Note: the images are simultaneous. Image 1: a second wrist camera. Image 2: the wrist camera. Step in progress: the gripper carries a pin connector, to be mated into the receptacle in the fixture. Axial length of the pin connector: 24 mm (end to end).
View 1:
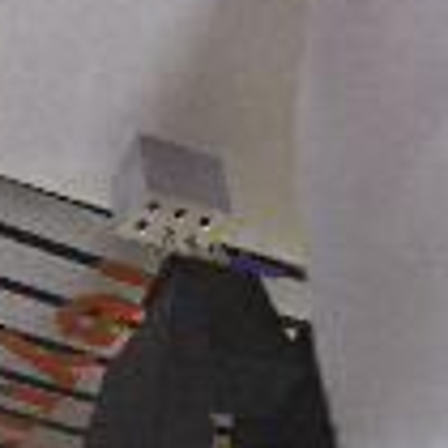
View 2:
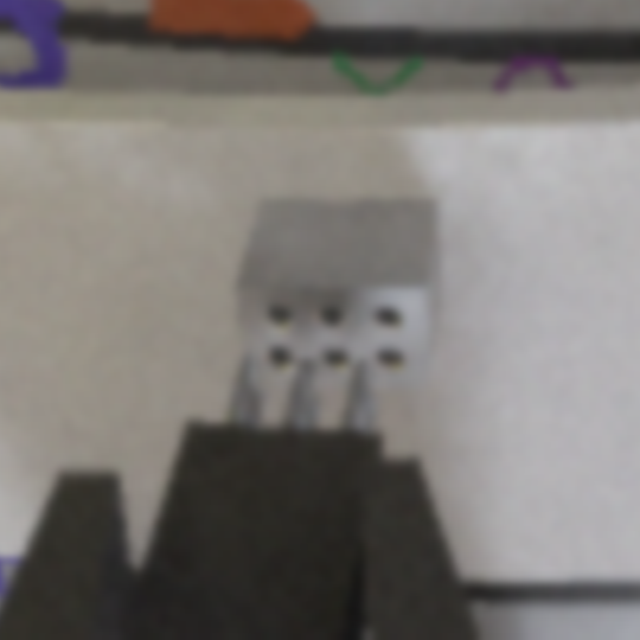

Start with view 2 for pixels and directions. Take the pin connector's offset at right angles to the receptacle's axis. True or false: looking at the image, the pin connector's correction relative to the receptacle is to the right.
True

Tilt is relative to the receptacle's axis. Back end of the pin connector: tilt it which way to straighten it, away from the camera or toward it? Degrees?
Toward the camera, 11°

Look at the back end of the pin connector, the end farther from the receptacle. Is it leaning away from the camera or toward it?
Away

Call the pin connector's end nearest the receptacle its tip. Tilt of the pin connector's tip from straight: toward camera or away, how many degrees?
Toward, 11°
